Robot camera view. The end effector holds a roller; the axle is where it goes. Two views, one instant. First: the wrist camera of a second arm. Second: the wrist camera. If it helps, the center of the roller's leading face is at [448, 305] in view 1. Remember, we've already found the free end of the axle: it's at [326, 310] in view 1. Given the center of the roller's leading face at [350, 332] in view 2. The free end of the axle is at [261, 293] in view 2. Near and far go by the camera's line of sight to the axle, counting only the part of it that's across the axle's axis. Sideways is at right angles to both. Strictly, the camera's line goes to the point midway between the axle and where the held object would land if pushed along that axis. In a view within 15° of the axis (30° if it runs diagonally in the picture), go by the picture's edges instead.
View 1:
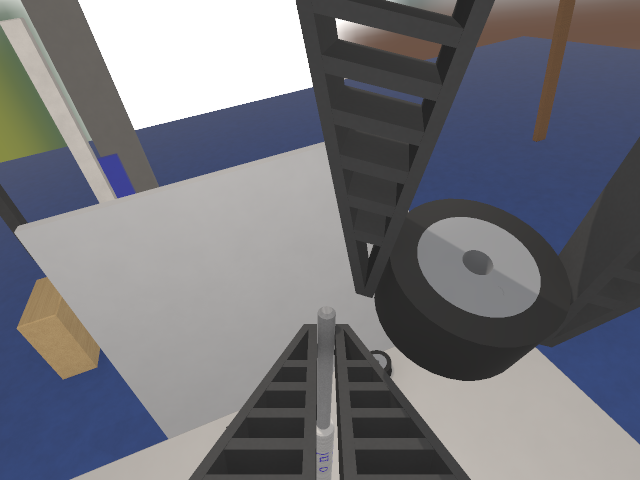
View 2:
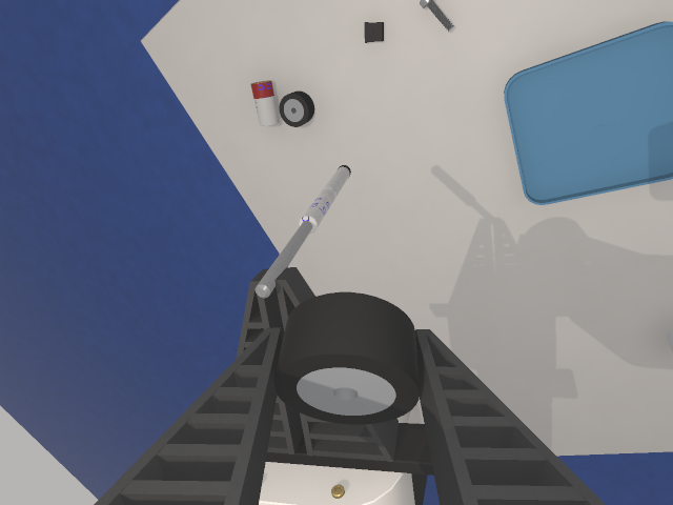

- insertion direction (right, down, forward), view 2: [0.20, -0.44, 0.87]
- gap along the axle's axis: 11 mm
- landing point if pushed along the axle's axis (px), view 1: [440, 334]
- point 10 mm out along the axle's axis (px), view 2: [250, 309]
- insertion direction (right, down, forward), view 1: [-0.01, 0.83, 0.55]
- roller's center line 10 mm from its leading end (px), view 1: [461, 285]
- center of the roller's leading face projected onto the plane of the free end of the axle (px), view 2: [355, 312]
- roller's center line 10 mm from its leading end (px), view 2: [348, 361]

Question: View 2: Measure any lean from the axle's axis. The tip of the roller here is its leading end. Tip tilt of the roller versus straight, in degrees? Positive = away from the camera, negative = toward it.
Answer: -14°

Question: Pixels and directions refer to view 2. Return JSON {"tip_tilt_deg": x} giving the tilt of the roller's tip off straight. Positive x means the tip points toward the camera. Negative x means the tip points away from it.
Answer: {"tip_tilt_deg": 14}

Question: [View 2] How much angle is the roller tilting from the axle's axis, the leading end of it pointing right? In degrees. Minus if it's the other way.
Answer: -12

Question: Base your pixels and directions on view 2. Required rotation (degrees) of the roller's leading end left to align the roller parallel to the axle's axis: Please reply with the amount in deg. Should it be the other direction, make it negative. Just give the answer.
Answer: -12

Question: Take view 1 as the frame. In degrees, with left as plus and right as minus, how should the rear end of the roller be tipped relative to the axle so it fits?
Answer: +7°

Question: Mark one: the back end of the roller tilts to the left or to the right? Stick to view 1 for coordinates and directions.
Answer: right
